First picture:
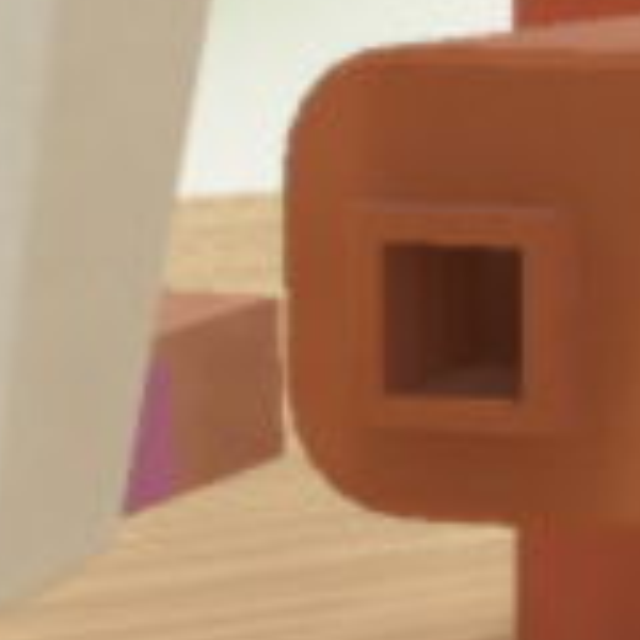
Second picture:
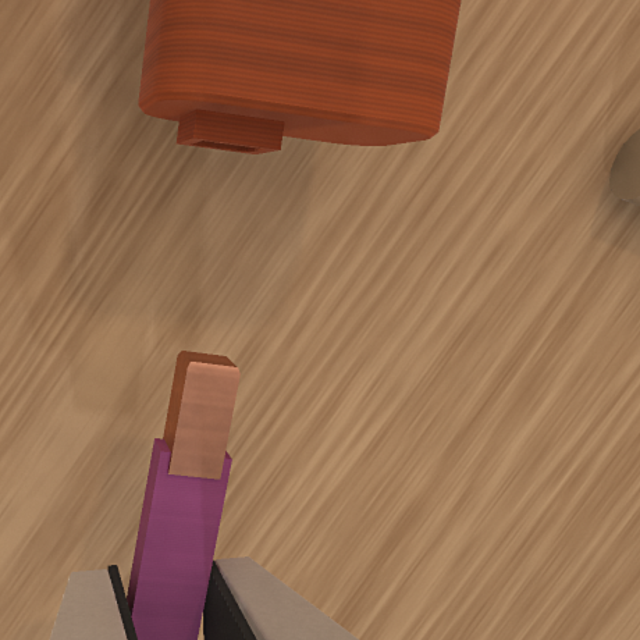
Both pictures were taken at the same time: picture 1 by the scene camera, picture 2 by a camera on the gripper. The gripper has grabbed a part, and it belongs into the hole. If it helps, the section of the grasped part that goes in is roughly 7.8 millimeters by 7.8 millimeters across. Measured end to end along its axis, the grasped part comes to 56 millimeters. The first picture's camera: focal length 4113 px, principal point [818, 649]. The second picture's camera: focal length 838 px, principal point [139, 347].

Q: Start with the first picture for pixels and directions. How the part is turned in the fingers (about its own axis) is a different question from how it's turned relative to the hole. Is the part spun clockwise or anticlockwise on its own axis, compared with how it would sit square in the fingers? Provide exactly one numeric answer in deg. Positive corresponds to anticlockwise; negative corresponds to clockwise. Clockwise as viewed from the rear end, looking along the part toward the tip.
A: 0
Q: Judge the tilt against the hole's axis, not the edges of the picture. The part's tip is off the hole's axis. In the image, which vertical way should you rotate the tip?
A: Down
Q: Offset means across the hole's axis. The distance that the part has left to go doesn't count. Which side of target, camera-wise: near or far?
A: Near.
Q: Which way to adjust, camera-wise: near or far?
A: Far.
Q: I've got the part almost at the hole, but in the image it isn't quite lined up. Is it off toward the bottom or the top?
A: top
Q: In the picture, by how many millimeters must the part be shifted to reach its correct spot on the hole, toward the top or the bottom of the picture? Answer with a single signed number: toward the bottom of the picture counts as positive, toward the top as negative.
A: +0.8 mm
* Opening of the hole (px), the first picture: [450, 322]
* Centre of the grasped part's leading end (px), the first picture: [218, 368]
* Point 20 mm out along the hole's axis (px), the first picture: [289, 366]
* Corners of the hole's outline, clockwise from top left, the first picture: [379, 241], [520, 248], [521, 402], [381, 394]
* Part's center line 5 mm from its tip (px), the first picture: [166, 386]
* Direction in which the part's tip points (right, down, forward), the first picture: [0.36, -0.23, 0.90]
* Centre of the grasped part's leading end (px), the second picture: [209, 358]
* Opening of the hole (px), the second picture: [226, 146]
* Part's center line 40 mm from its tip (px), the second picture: [163, 605]
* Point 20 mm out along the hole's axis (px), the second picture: [207, 286]
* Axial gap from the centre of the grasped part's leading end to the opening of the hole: 30.4 mm
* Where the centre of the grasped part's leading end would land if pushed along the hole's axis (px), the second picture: [237, 147]
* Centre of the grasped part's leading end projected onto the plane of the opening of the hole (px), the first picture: [472, 300]
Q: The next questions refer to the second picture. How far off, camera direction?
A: 0.9 mm too close to the camera.
